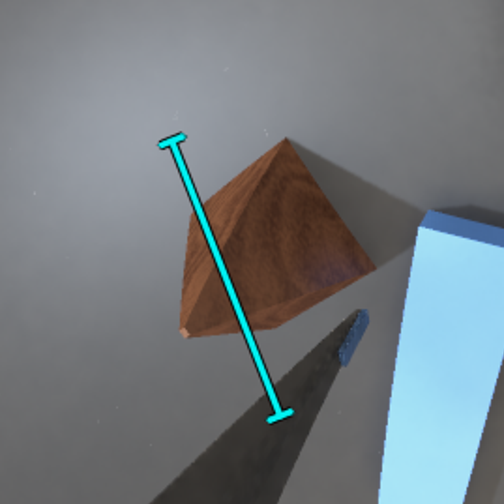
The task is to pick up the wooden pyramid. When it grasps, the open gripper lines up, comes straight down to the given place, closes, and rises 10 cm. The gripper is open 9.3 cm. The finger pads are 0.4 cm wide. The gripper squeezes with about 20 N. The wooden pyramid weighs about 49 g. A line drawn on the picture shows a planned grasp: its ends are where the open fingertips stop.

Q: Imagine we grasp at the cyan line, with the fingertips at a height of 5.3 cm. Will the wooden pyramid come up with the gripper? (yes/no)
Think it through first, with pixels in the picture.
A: Open fingertips: (171, 140) and (280, 415)
Way in: clear.
The fingers overlap it by 0.5 cm from their tips.
They meet a corner or a slope.
That's too steep for friction to hold.
Answer: no
